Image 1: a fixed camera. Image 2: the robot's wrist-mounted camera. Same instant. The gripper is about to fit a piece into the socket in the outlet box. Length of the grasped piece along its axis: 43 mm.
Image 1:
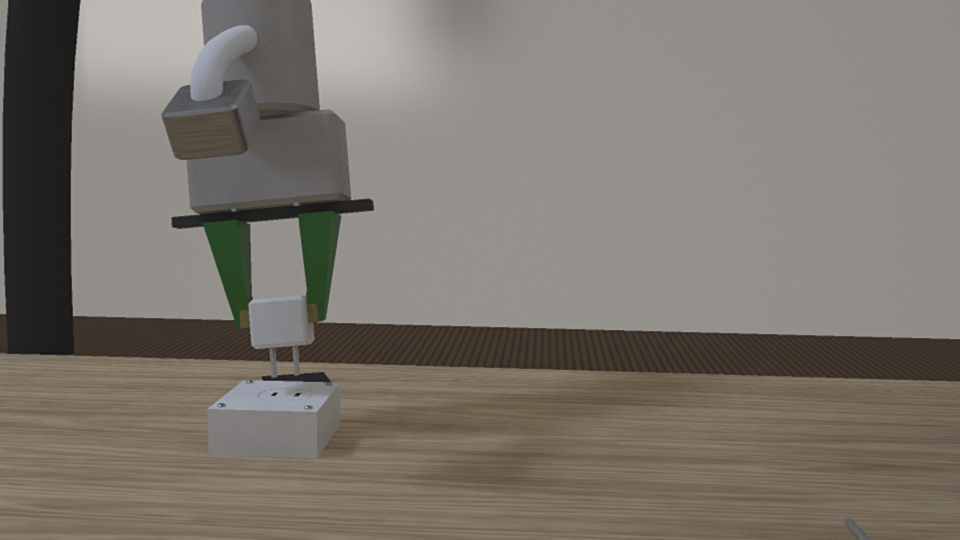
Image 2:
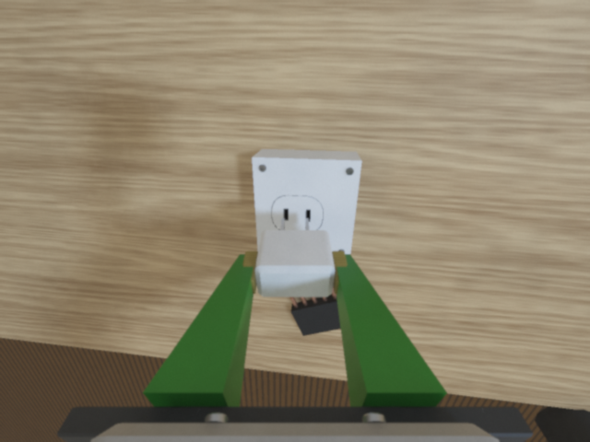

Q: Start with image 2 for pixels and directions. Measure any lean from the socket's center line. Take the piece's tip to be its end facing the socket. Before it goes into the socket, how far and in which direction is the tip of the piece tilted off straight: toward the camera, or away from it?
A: 8° toward the camera
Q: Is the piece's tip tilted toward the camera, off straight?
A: Yes.
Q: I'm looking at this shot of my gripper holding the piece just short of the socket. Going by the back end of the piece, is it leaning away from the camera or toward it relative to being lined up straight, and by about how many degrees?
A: Away from the camera, 8°
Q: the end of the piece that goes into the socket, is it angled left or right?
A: left
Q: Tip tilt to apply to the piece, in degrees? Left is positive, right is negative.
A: -8°
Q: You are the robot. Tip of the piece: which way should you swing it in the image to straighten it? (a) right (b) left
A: a
